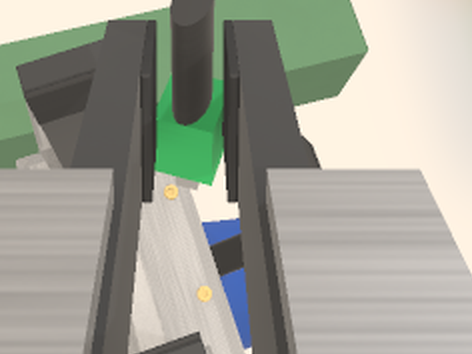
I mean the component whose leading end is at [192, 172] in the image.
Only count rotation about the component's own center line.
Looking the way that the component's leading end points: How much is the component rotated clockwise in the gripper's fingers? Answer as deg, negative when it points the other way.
18
